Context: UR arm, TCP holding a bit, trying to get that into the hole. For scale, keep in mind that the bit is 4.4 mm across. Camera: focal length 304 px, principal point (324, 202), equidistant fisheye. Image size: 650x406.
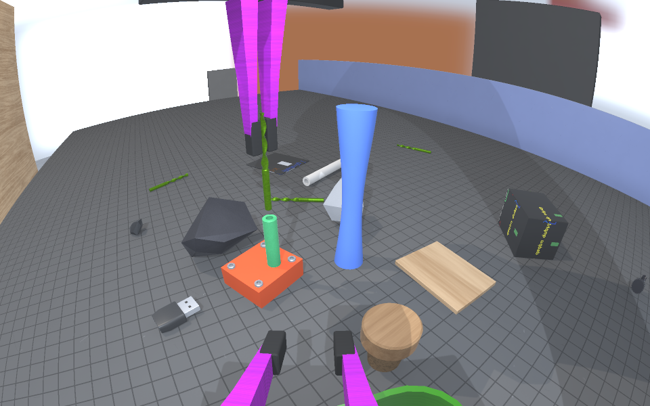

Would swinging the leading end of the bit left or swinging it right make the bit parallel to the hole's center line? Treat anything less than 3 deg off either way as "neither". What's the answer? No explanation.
neither
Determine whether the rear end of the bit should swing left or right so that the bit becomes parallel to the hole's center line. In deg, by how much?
0 deg
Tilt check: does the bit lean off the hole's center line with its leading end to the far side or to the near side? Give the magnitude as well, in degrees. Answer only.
0 deg
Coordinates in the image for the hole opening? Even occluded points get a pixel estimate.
(269, 217)
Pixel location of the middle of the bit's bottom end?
(268, 209)
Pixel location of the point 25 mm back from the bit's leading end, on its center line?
(265, 172)
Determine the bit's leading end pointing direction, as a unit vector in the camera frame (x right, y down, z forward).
[-0.01, 0.88, 0.47]
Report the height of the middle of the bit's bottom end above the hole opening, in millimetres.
6.2 mm
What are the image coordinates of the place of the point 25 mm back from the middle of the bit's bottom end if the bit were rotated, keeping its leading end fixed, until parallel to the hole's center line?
(265, 172)
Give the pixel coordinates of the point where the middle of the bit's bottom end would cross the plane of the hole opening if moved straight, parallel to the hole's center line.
(269, 217)
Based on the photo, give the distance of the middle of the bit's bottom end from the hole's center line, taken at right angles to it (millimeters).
0.1 mm
